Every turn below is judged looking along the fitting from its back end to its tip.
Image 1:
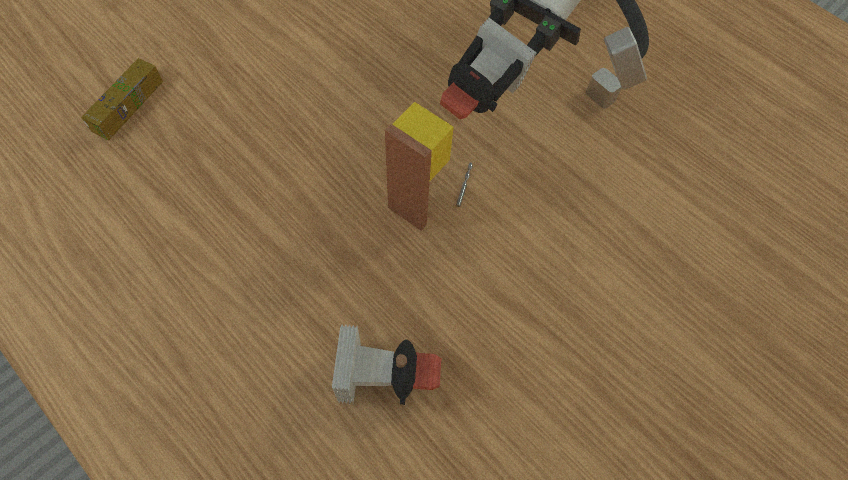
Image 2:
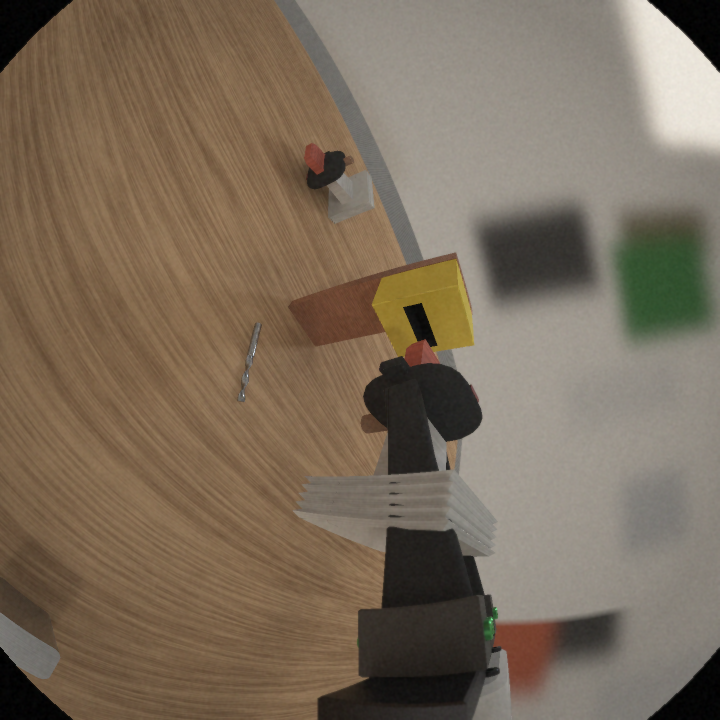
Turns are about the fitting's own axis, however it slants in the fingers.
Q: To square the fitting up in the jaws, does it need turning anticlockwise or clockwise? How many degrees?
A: 9° clockwise

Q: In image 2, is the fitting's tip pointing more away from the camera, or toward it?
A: Away

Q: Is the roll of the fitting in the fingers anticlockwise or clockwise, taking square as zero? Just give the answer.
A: Anticlockwise
